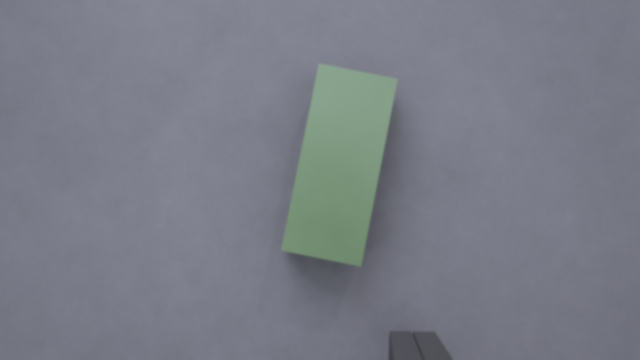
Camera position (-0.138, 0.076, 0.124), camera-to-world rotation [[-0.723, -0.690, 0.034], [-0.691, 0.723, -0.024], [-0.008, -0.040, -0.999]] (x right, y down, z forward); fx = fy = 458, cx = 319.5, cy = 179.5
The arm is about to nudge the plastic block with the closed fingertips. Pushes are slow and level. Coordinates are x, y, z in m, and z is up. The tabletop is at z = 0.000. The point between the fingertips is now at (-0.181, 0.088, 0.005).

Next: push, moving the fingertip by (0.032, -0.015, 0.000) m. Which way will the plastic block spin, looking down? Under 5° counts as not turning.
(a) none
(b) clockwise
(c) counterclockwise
b

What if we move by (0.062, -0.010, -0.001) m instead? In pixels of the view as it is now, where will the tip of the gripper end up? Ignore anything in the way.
(265, 154)
